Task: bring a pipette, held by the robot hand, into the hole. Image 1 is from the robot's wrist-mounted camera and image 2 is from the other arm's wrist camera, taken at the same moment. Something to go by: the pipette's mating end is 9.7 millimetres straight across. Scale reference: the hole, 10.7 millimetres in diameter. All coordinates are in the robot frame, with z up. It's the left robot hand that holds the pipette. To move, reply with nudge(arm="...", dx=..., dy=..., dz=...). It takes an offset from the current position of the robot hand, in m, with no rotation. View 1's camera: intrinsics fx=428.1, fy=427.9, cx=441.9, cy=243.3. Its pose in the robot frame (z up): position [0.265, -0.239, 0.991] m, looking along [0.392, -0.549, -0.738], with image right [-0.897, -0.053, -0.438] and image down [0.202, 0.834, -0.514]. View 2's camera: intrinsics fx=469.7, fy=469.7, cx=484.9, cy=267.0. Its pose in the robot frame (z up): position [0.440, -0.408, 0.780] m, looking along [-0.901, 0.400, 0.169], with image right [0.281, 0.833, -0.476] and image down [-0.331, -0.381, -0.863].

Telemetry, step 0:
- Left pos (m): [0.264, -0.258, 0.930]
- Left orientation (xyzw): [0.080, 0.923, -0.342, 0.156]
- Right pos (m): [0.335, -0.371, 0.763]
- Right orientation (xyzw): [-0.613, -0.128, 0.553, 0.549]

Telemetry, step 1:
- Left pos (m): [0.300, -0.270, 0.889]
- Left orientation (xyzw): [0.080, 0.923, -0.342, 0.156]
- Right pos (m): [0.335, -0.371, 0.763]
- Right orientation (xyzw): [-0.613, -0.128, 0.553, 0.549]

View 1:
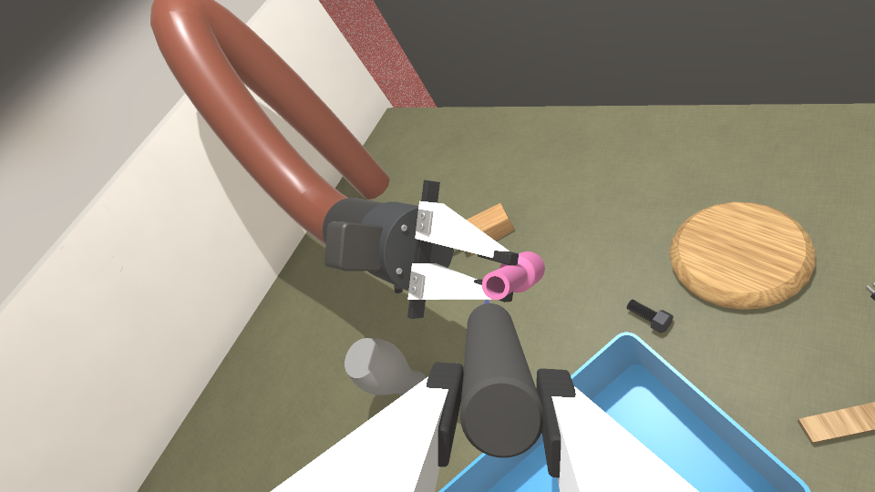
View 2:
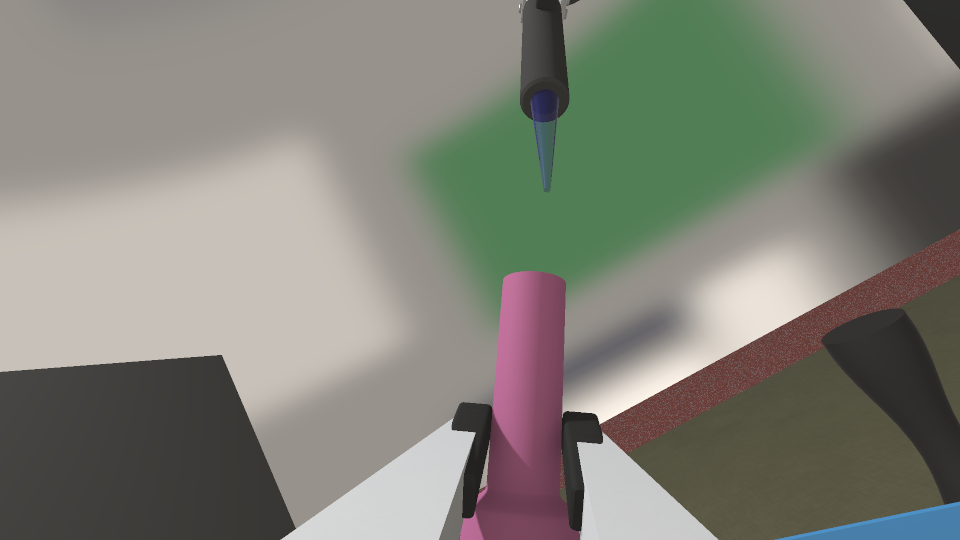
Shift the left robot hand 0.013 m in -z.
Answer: nudge(arm="left", dx=0.000, dy=0.000, dz=-0.013)
